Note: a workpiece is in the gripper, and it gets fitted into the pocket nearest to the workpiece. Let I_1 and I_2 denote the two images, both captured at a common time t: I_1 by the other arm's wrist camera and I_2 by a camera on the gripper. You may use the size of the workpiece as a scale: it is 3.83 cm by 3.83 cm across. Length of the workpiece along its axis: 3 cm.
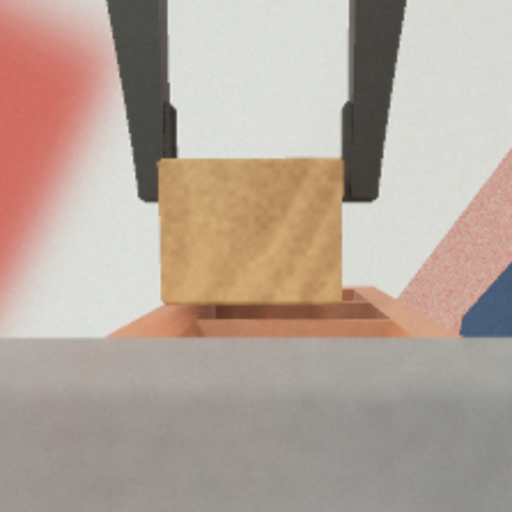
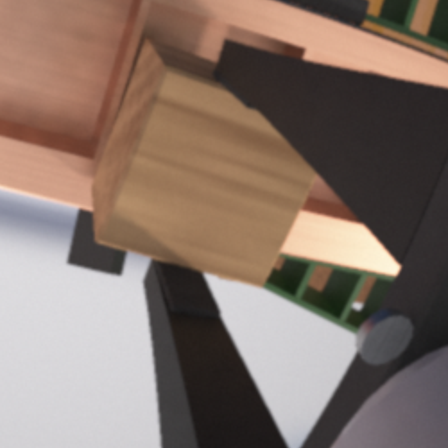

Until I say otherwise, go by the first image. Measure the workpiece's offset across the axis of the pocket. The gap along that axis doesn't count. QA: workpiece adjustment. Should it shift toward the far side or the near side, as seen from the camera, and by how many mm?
Near side, 1.3 mm
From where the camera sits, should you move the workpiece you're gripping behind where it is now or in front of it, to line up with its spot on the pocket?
In front
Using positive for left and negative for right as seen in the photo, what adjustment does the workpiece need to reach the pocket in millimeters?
-8.1 mm
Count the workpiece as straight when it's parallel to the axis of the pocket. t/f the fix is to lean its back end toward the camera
true
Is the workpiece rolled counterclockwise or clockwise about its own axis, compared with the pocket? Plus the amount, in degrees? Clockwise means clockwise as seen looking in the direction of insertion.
clockwise, 3°
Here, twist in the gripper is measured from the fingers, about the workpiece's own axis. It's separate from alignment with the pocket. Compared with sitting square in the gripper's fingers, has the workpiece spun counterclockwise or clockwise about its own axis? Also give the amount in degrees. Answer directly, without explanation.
clockwise, 4°
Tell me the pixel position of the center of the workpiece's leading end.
(258, 300)
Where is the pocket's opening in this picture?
(293, 309)
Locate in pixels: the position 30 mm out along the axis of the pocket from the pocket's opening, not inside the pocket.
(293, 178)
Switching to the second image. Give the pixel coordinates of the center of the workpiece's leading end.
(192, 137)
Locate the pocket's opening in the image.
(205, 105)
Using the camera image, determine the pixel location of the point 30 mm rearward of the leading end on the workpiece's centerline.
(219, 186)
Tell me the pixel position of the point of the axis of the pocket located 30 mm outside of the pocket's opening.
(240, 148)
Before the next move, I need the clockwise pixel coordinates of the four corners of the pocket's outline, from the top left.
(151, 0), (306, 48), (251, 198), (101, 161)
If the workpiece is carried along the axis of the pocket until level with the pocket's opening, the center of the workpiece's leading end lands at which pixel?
(190, 135)
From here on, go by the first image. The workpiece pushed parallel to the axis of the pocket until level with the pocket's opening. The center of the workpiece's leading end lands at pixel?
(258, 308)
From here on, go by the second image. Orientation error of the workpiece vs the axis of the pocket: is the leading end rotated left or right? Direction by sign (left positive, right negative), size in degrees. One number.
-2
